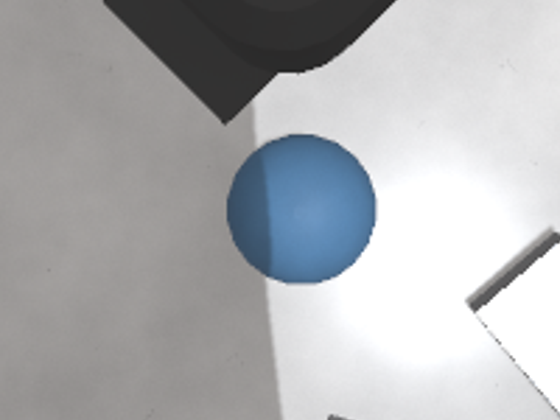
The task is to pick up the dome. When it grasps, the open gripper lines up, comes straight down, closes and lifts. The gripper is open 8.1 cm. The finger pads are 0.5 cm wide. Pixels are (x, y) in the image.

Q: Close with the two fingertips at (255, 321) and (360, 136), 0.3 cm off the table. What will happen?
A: It's held firmly, and lifts cleanly.
